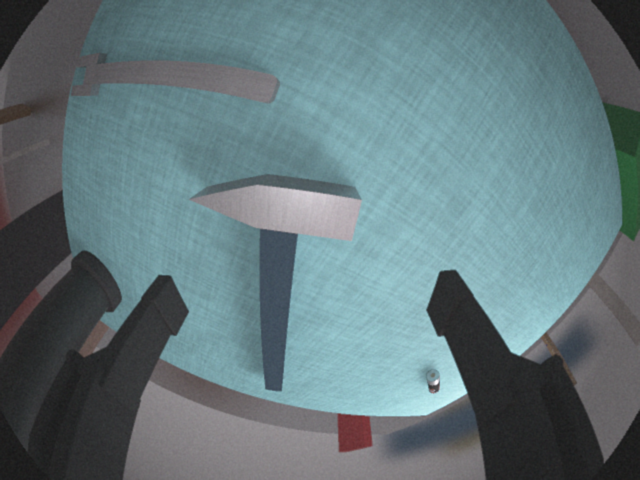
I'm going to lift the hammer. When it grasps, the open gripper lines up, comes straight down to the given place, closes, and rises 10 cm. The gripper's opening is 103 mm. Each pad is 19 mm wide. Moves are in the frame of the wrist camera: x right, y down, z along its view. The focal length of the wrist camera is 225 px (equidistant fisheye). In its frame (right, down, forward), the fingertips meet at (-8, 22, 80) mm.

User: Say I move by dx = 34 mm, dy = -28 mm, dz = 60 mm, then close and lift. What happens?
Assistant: A finger hits the hammer on the way in.

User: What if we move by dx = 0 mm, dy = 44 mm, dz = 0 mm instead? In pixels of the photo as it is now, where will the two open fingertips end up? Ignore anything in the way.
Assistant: (196, 380) and (418, 384)

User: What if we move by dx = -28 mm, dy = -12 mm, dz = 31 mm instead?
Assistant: (171, 258) and (351, 256)

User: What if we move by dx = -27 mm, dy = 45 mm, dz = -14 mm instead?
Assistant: (140, 382) and (364, 414)
